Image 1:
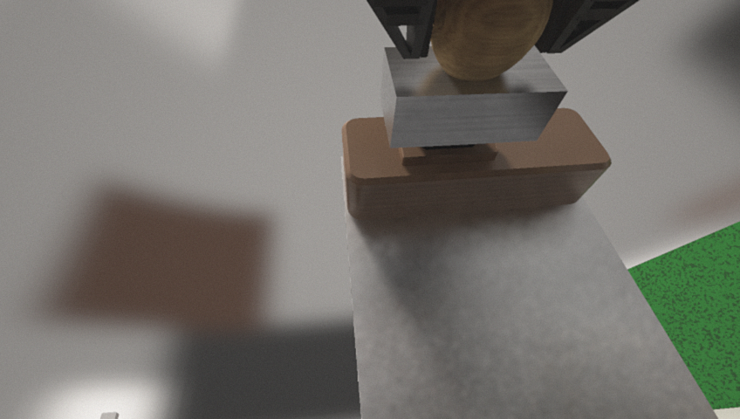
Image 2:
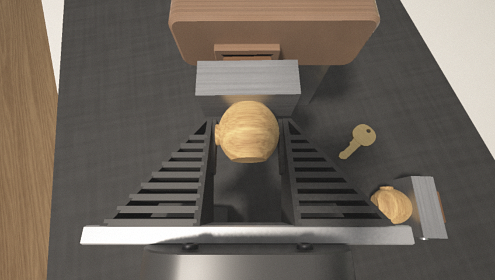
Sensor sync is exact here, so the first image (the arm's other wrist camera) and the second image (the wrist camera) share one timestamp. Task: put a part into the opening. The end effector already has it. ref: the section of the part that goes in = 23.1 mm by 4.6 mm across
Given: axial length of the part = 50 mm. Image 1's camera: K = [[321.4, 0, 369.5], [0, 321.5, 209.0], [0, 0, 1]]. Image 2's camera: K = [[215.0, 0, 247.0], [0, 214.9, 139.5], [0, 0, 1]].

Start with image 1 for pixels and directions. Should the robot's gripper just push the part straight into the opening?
Yes. It's lined up and straight, so slide it straight in.
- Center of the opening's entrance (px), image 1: (447, 142)
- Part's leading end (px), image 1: (448, 140)
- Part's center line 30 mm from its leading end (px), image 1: (477, 51)
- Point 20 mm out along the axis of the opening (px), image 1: (463, 88)
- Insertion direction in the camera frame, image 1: [-0.03, 0.57, 0.82]
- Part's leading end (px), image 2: (247, 59)
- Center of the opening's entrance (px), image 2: (247, 58)
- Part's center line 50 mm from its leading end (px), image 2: (249, 159)
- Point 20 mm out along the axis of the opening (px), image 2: (247, 94)
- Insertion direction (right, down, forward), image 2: [-0.01, -0.95, 0.31]
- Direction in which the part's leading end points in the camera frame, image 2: [-0.02, -0.95, 0.30]
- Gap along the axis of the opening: 0.7 mm
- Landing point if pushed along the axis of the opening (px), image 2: (247, 58)
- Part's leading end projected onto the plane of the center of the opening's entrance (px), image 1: (447, 142)

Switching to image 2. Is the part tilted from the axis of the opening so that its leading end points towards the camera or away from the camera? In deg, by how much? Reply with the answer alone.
Towards, 1°

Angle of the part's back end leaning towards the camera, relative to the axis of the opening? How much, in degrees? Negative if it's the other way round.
-1
